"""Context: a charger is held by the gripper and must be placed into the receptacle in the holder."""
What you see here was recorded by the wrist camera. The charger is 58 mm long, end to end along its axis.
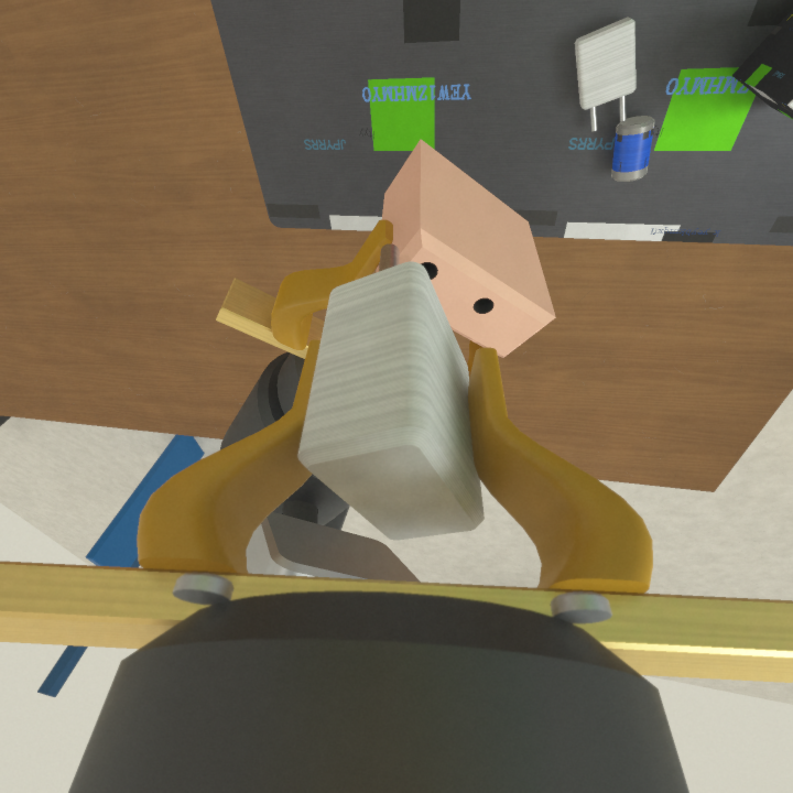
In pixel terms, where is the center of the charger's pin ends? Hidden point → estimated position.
[405, 282]
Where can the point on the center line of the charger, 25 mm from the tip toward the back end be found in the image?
[404, 355]
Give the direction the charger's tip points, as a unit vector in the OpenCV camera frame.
[0.03, -0.78, 0.63]
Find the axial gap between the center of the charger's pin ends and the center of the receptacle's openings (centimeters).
0.3
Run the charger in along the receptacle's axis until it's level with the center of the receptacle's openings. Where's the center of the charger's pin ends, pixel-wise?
[406, 274]
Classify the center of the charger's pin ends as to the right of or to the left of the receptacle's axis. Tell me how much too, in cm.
1.3 cm left
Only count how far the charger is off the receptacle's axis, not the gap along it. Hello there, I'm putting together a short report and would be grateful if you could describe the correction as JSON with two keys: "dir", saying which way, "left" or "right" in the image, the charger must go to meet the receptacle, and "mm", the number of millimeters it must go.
{"dir": "right", "mm": 13}
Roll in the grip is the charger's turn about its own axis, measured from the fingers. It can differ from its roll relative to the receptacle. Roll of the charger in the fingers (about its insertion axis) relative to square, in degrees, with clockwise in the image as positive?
-24°
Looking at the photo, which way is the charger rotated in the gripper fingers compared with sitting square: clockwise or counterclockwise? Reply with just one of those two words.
counterclockwise
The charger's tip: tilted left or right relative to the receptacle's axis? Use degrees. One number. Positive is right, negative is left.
-1
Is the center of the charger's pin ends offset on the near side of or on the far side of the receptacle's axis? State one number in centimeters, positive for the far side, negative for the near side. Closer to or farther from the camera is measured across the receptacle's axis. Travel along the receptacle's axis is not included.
-0.5
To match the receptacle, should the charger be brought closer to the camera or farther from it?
Farther
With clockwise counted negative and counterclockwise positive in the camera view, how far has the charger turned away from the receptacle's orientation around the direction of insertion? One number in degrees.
-33°
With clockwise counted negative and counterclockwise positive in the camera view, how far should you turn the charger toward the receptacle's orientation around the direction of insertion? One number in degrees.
+33°
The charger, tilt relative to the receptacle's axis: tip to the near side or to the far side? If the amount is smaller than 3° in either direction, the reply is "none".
none
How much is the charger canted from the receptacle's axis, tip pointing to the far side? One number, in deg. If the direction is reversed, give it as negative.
1
